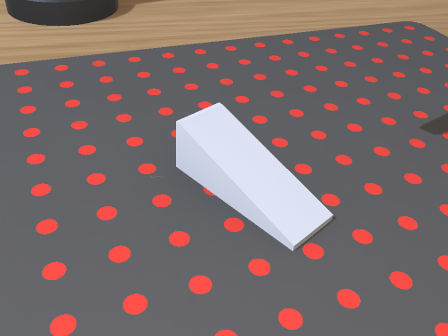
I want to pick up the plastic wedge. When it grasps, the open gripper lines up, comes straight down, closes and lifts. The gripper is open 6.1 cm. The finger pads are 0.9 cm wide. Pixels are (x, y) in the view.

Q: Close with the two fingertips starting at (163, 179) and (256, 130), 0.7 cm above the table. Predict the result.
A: It's held firmly, and lifts cleanly.
